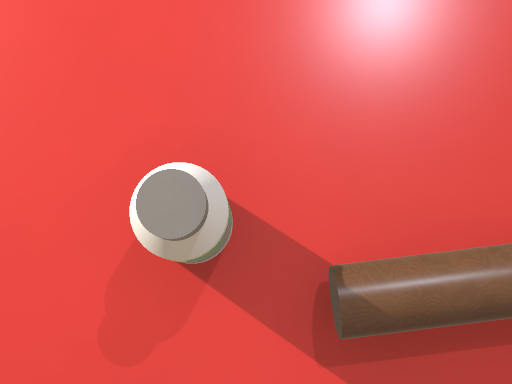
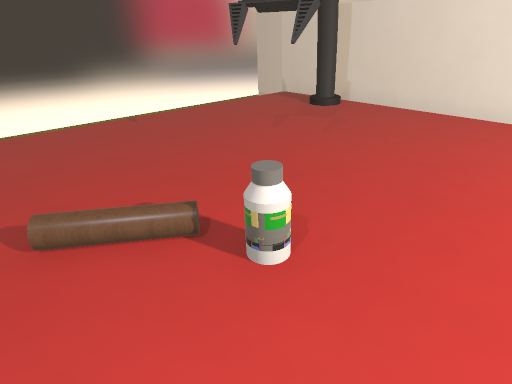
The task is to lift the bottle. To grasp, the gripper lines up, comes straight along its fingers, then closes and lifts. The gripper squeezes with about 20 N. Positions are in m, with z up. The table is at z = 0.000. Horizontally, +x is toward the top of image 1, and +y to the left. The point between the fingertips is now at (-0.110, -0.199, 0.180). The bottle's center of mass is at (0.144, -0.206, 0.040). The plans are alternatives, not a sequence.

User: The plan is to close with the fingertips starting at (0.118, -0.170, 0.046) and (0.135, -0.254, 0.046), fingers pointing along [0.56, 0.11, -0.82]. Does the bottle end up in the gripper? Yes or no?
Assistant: No

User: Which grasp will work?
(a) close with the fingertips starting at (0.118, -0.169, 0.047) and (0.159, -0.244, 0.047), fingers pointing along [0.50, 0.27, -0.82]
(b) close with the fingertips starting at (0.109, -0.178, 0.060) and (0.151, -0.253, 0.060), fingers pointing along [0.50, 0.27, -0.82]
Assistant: (a)

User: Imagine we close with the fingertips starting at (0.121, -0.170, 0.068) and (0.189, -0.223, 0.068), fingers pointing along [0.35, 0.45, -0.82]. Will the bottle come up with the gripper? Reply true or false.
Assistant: true

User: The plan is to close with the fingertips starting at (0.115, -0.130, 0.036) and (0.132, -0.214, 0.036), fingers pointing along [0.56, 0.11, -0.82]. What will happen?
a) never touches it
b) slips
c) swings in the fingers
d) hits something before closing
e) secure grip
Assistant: d

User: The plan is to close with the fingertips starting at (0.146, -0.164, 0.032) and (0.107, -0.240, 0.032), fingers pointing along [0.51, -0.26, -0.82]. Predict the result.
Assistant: A finger catches its edge, and pushes it aside.

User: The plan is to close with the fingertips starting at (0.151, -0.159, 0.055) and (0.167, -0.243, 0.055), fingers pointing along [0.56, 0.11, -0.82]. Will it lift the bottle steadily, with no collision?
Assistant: Yes

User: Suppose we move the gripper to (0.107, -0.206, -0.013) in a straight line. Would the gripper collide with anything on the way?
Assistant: Yes

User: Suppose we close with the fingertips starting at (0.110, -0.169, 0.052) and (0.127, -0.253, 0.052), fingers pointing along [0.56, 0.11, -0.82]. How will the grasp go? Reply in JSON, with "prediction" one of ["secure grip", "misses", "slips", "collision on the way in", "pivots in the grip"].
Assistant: {"prediction": "misses"}
